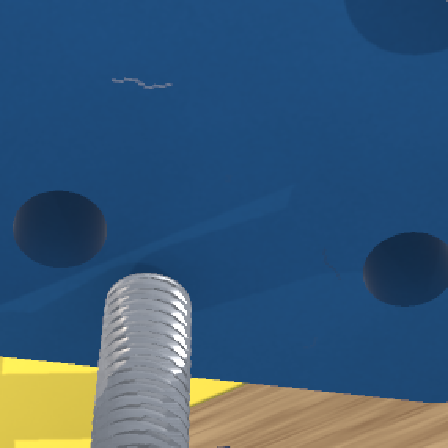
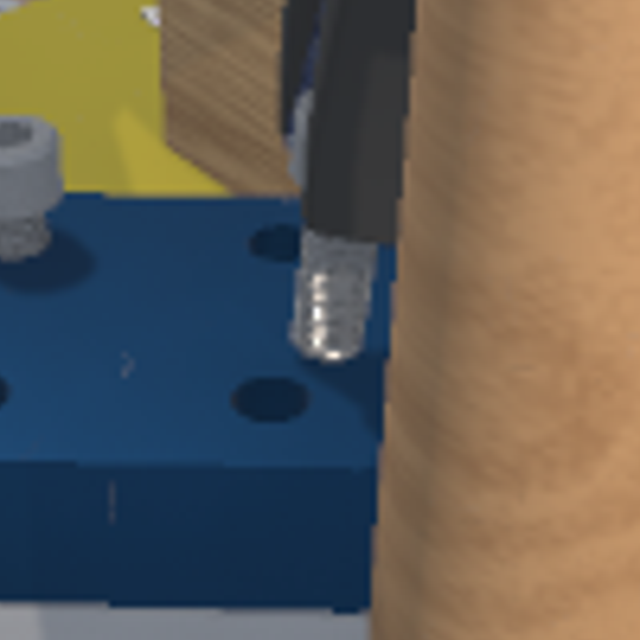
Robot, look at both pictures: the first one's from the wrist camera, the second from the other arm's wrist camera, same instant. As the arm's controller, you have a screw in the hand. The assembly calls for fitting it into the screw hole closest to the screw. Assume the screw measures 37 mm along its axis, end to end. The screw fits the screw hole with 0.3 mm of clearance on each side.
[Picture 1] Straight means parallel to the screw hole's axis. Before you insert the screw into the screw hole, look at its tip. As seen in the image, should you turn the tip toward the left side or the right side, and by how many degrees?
The left side, 3 degrees
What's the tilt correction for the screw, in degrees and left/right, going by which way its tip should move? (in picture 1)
3° left
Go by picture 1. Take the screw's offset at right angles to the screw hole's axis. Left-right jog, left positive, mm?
10.3 mm
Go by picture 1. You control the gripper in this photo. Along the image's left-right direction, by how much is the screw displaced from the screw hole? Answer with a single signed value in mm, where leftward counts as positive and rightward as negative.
-10.3 mm
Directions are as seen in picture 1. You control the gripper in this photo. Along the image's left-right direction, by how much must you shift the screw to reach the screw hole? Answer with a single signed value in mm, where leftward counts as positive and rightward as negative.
+10.3 mm
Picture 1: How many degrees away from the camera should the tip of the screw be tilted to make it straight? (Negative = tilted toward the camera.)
6°
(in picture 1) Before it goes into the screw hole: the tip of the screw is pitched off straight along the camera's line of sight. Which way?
Toward the lens
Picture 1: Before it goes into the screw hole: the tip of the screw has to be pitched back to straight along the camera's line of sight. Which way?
Away from the lens
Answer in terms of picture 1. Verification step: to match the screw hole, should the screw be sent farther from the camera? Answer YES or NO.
NO
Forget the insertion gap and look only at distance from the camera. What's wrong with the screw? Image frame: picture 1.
Too far from the camera.
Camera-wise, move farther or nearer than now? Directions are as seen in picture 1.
Nearer
